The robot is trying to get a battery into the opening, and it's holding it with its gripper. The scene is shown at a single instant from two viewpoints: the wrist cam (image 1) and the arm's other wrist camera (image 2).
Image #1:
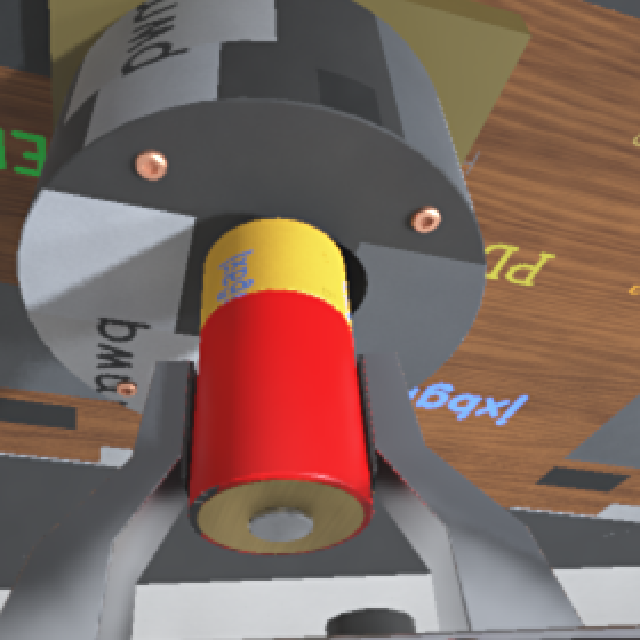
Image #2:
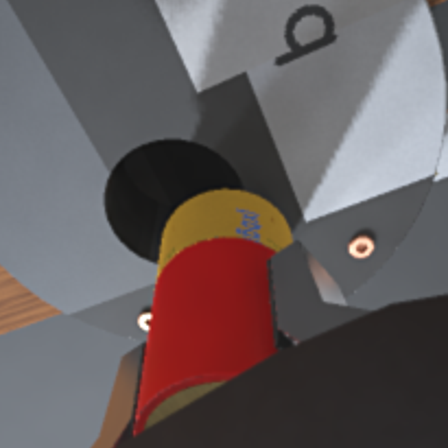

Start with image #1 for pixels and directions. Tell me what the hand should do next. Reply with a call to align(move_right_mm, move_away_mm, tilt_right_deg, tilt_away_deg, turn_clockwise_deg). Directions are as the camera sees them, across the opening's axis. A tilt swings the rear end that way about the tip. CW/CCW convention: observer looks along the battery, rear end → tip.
align(4.5, 10.9, 0, 0, 0)
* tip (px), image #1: (274,273)
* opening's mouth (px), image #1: (297,289)
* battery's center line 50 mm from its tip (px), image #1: (280,520)
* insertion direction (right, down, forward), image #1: [-0.03, -0.80, 0.61]
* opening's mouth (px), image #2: (175,207)
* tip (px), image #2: (227,248)
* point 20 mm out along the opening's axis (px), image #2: (168,262)
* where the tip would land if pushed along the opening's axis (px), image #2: (227,231)
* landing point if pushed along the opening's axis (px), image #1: (273,250)
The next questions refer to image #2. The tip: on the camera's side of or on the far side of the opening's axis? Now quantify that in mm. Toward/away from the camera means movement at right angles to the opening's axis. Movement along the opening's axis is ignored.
far side, 4.7 mm
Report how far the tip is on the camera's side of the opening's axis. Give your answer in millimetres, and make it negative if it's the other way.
-4.7
